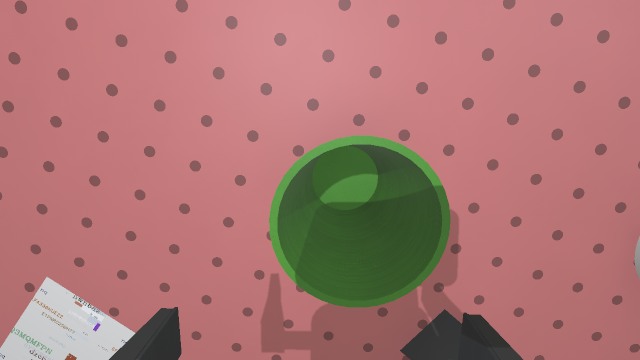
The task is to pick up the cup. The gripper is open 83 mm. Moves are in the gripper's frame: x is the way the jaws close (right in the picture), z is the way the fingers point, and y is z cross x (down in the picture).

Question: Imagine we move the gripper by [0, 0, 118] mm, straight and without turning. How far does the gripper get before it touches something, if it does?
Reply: About 49 mm

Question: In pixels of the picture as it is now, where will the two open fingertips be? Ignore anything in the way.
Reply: [257, 211] and [386, 213]

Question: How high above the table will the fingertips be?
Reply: 33 mm
